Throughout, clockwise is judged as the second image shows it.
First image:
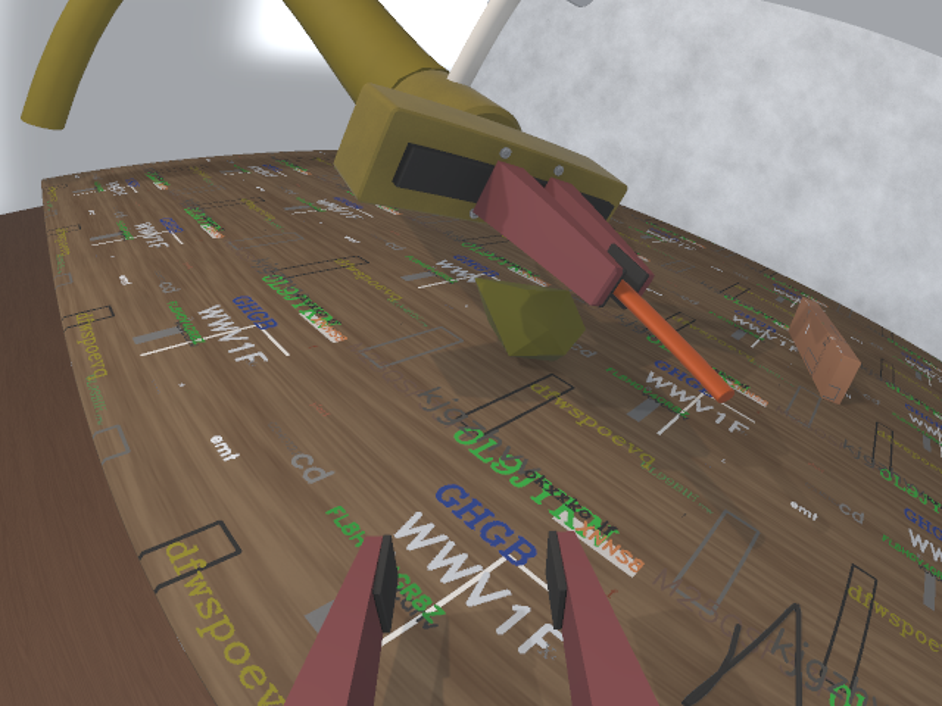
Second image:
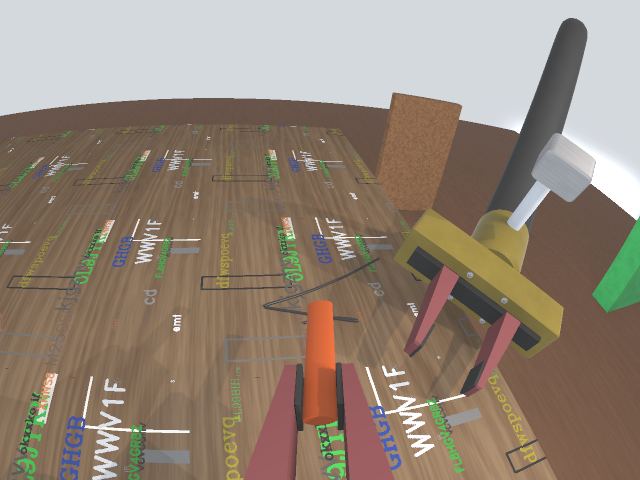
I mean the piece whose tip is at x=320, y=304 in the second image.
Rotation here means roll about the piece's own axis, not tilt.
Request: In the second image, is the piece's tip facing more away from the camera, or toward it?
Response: Away
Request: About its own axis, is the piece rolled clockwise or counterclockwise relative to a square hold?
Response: Counterclockwise
